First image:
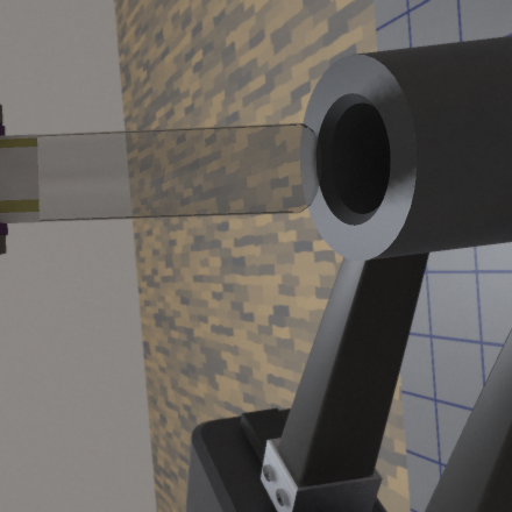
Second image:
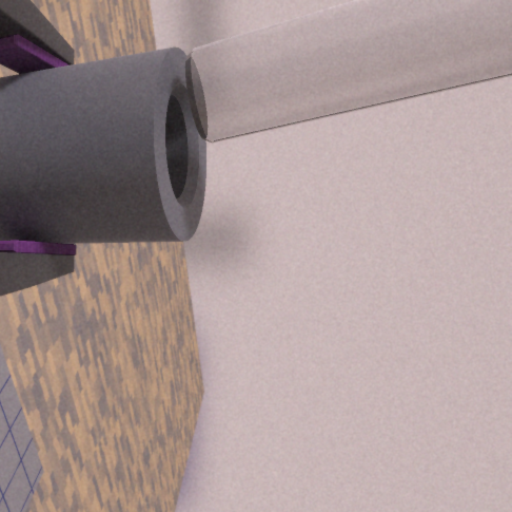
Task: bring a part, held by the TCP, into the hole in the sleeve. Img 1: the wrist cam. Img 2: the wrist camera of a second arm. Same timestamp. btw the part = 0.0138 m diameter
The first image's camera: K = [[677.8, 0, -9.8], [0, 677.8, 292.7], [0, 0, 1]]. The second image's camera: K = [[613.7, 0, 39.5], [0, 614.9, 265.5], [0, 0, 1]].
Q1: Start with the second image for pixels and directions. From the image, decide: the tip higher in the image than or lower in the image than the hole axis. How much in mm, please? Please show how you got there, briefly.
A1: Tip at (197, 97), hole at (183, 146)
Gap along the axis ≈ 3.0 mm
Pushed straight in, it lands at (176, 100)
Its miss has a component of 46.4 px up in the image
Scale that way ≈ 6.73 px/mm
Offset = 46.4 / 6.73 = 6.9 mm
Final answer: higher, 6.9 mm
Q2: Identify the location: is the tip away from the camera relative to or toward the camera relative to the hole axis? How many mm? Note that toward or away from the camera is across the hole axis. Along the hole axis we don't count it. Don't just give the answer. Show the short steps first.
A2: The second image: tip at (197, 97), hole at (183, 146)
The first image: tip at (304, 168), hole at (349, 160)
Let g be the gap along the axis, d the offset away from the second image's camera, and s the offset downward in the second image
s ≈ -6.9 mm
In the second image it looks 2.3 mm out along the axis: 0.96 g + 0.26 d + 0.01 s = 2.3
In the first image it looks 0.4 mm across the axis (down is positive): -0.97 d + 0.25 s = 0.4
Solving: g = 3.1 mm, d = -2.2 mm
Final answer: toward, 2.2 mm
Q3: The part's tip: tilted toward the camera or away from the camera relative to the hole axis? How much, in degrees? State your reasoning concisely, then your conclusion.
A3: If it were straight, the part would be seen about 76° from end-on
It's seen about 80° from end-on
Its back end leans 80 - 76 = 4° away from the camera, so its tip points toward the camera
Final answer: toward, 4 degrees
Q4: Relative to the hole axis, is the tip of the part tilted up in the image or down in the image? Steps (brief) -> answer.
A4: Tip at (197, 97)
30 mm back along its center line: (436, 35)
If it were straight, that would be at (439, 65)
The difference has a component of 31.5 px up in the image
At about 8.41 px/mm, that's 31.5 / 8.41 = 3.7 mm
Its back end leans asin(3.7 / 30) = 7° that way, so its tip points down in the image
Final answer: down
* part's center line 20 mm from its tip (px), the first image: (174, 173)
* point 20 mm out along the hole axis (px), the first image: (214, 176)
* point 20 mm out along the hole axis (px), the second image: (325, 132)
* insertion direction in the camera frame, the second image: [-0.88, 0.00, 0.48]
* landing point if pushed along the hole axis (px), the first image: (323, 166)
